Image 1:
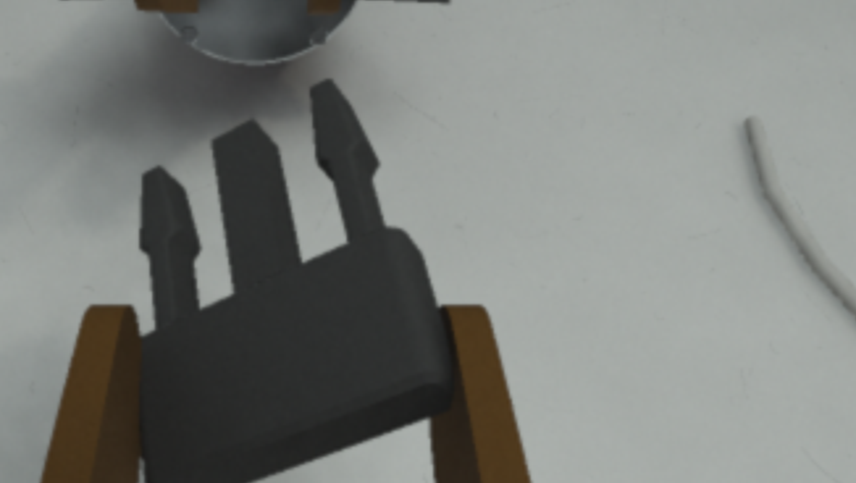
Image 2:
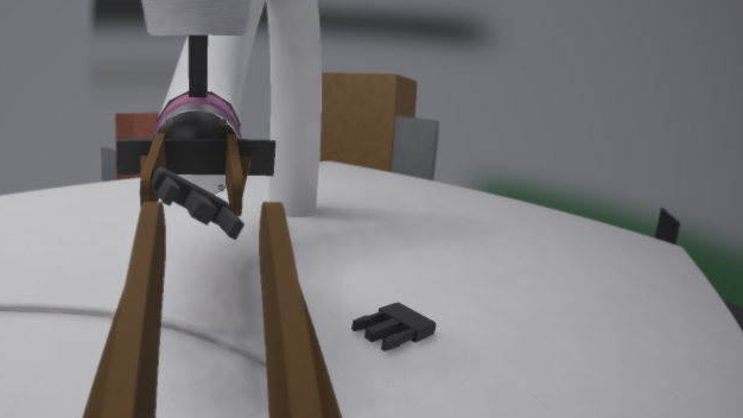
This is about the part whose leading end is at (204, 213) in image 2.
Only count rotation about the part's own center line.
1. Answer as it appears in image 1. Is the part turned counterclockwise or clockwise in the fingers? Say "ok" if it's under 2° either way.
counterclockwise
